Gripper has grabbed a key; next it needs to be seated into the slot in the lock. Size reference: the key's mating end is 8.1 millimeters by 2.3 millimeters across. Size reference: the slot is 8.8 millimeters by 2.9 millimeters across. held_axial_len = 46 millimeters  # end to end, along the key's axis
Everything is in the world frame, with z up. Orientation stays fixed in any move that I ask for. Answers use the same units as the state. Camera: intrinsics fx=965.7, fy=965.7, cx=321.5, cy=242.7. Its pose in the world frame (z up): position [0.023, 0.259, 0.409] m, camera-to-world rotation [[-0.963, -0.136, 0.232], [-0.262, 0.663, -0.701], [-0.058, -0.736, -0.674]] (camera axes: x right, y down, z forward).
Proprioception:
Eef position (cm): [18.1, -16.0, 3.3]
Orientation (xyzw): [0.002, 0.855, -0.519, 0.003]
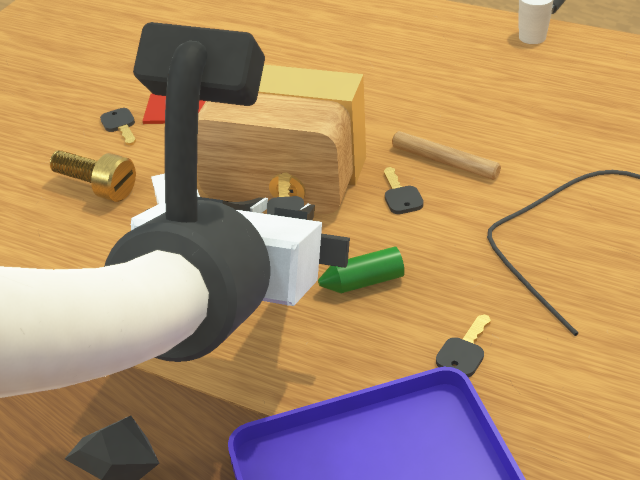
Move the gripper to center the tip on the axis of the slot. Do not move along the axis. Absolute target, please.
[18.2, -16.0, 1.8]
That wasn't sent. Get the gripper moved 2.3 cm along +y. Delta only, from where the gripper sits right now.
[0.0, 2.3, 0.0]
